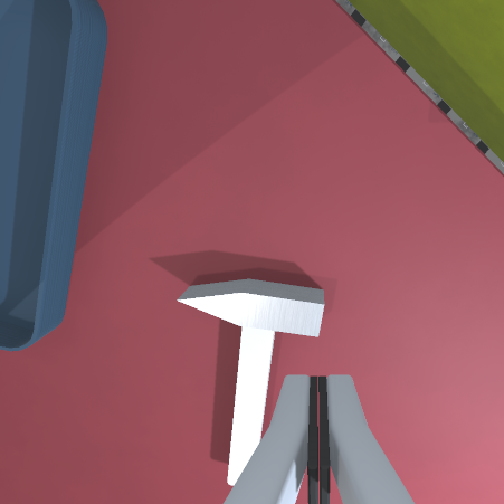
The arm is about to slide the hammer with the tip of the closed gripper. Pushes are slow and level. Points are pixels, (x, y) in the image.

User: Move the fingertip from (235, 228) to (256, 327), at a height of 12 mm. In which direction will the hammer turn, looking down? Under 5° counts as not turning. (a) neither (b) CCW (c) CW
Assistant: b
